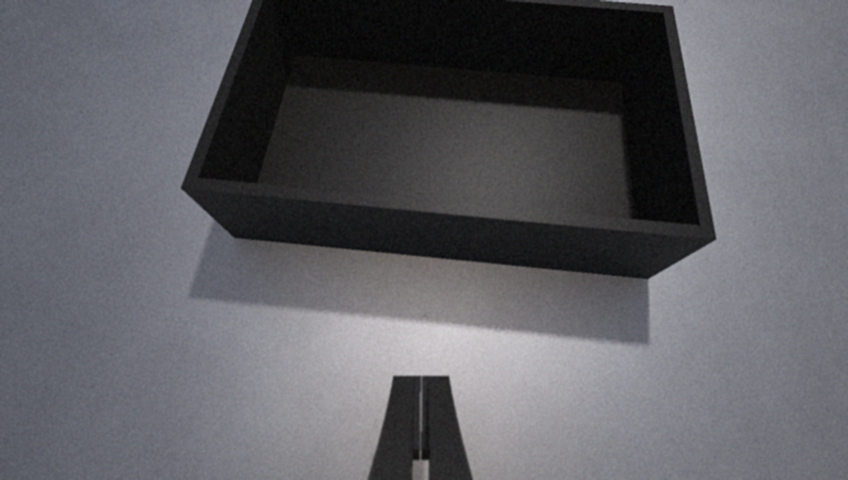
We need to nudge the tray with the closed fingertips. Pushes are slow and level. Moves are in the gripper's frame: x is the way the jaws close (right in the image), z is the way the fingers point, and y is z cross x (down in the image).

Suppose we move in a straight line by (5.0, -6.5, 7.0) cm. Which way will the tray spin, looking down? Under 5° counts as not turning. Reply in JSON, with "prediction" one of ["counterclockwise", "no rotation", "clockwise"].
{"prediction": "counterclockwise"}
